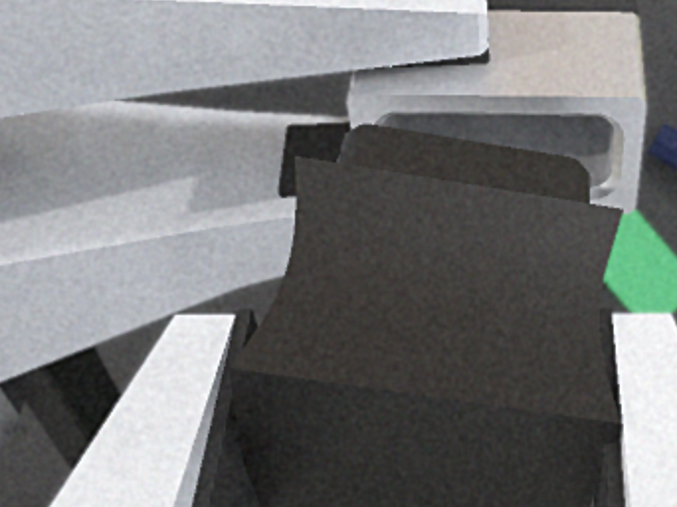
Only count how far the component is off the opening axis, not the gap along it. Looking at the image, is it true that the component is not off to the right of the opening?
Yes

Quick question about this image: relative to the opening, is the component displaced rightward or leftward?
It's displaced leftward.

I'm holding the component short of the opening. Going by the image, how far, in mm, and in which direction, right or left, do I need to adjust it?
3.2 mm, right

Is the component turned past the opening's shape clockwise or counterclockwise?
clockwise

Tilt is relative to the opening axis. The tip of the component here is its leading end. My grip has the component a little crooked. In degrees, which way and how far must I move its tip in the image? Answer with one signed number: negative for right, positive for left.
3°

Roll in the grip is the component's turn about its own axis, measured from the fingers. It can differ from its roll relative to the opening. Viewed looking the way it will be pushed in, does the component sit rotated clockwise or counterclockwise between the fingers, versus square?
clockwise

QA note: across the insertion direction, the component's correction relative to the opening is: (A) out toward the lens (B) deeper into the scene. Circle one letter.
B
